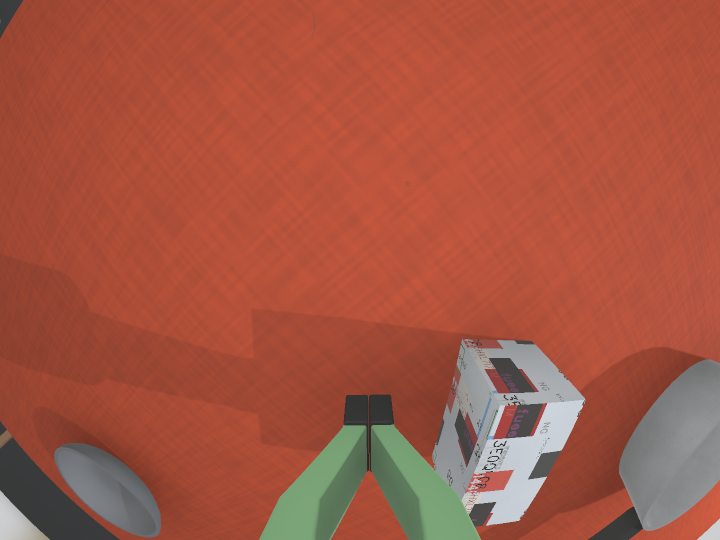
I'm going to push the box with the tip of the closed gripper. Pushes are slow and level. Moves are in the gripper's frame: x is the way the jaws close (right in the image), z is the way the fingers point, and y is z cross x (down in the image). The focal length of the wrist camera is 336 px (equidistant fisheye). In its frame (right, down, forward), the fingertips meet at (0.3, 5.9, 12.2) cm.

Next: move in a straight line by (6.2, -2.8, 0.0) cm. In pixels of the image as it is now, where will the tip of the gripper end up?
(531, 351)

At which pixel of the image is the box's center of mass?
(495, 436)

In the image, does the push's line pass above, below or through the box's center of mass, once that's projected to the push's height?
Above it

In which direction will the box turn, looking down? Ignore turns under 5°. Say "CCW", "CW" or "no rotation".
CW

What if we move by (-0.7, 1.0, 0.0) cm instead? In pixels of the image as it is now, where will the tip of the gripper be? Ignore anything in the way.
(351, 438)
